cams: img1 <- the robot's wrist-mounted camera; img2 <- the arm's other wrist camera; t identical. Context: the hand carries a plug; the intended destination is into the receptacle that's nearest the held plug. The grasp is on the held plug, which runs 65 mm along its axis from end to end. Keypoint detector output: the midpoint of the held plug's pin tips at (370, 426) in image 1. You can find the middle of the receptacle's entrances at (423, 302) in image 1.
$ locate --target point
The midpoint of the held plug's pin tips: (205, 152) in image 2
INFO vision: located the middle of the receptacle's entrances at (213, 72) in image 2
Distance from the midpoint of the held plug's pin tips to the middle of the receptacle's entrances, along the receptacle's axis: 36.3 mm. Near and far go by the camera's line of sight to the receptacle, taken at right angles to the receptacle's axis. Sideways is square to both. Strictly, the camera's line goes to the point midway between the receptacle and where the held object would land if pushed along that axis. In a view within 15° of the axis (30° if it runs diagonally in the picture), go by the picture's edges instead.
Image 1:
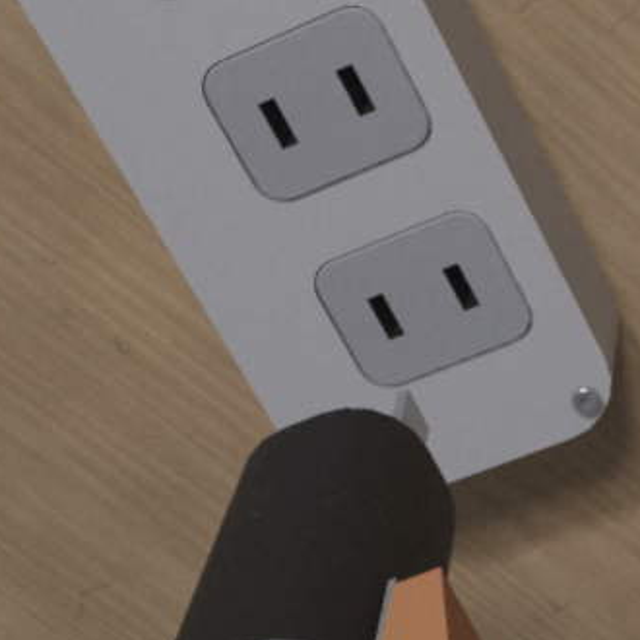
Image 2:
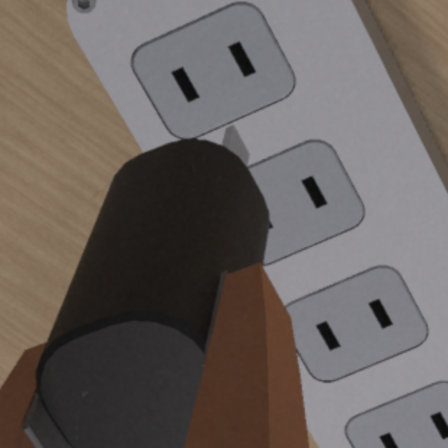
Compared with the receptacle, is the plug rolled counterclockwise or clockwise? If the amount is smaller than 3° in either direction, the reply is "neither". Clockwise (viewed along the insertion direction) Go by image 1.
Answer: neither
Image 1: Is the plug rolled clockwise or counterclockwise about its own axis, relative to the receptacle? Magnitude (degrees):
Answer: 1° clockwise
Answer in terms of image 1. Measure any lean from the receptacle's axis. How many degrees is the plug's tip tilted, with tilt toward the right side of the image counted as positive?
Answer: -3°
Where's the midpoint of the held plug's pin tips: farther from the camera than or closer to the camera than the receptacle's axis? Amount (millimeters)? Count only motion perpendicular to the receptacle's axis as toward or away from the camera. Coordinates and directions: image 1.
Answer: 0.5 mm farther
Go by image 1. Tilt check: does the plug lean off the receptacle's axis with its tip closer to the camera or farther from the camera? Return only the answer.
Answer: farther
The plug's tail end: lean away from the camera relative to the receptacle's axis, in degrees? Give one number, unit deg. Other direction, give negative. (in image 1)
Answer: -3
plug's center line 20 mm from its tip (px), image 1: (347, 507)
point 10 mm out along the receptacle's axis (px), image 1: (412, 332)
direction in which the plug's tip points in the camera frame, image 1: [0.01, -0.39, 0.92]
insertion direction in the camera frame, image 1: [0.07, -0.41, 0.91]
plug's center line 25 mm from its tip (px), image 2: (183, 229)
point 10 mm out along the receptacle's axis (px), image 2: (210, 92)
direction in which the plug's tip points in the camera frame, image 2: [0.01, -0.39, 0.92]
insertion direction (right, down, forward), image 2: [-0.05, -0.36, 0.93]
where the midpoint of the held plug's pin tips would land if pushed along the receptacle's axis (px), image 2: (219, 71)
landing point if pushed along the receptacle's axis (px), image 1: (416, 302)
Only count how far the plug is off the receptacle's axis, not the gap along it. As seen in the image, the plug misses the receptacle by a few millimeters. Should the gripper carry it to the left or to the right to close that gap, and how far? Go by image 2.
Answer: To the left, 1.0 mm
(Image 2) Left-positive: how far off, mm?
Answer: -1.0 mm
